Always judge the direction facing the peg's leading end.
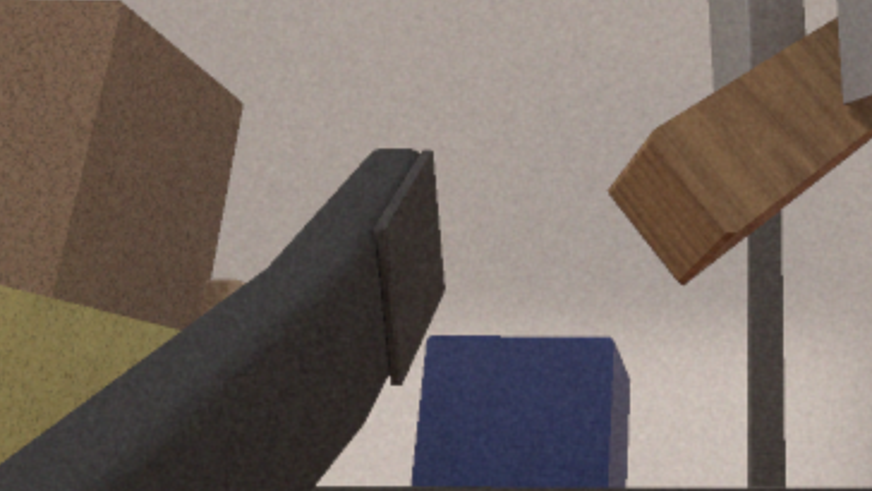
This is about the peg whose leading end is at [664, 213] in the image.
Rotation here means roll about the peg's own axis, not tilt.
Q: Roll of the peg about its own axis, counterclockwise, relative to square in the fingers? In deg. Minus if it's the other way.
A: +20
